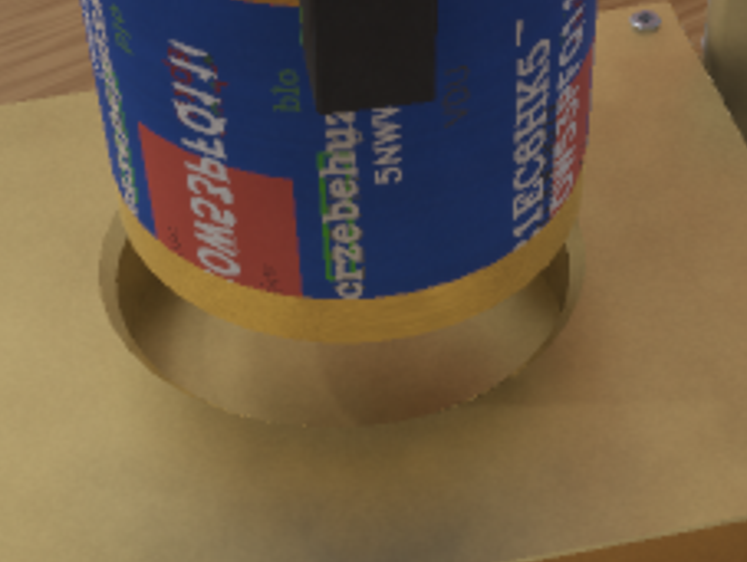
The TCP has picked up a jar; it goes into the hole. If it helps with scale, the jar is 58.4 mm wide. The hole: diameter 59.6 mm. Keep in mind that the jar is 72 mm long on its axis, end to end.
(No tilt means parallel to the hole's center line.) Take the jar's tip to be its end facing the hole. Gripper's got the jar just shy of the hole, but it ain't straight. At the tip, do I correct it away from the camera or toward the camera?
Toward
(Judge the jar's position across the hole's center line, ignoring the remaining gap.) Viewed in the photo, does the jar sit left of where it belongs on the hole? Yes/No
No
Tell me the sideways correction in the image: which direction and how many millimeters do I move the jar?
Left, 1.7 mm
